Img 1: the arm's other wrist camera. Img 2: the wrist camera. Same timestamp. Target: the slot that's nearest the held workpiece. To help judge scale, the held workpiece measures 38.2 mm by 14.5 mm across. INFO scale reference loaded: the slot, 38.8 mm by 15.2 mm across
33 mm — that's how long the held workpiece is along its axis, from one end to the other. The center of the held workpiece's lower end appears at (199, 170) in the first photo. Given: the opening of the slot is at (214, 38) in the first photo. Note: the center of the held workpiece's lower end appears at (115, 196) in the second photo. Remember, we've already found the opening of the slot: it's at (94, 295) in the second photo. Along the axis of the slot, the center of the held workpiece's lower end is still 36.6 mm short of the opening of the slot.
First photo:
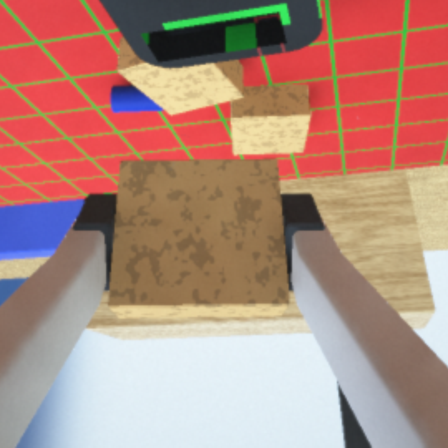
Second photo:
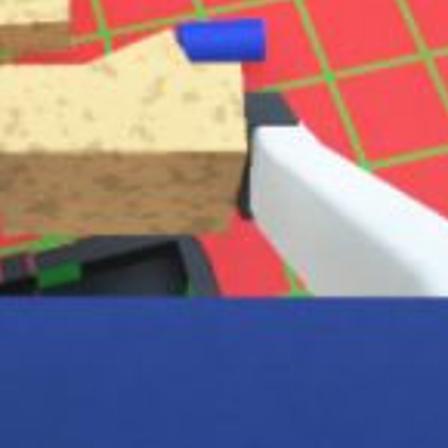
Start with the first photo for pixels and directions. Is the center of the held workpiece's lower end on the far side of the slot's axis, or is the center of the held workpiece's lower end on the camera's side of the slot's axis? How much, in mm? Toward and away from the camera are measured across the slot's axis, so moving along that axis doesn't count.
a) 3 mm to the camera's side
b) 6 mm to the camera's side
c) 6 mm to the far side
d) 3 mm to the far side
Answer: c
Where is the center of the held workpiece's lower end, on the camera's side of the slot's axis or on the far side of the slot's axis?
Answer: far side
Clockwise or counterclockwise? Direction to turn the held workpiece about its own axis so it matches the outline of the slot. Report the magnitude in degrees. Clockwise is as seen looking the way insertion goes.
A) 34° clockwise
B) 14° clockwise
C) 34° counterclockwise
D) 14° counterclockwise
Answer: D
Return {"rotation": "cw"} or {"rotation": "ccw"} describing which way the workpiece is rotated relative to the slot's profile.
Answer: {"rotation": "cw"}
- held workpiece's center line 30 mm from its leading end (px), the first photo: (199, 297)
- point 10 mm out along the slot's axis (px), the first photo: (215, 68)
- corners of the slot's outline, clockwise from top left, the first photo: (140, 33), (279, 11), (287, 43), (158, 62)
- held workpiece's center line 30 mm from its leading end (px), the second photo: (112, 115)
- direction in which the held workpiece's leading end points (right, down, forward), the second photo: [0.01, 0.48, 0.88]
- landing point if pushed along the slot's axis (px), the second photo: (116, 268)
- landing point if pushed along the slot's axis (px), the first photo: (199, 50)
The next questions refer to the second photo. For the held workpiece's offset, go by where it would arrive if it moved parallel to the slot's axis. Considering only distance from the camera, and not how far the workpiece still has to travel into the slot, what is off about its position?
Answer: It is too far from the camera
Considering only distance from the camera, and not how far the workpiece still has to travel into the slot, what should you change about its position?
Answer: Move it closer to the camera
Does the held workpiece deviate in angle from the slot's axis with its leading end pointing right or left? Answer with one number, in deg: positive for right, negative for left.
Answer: 0
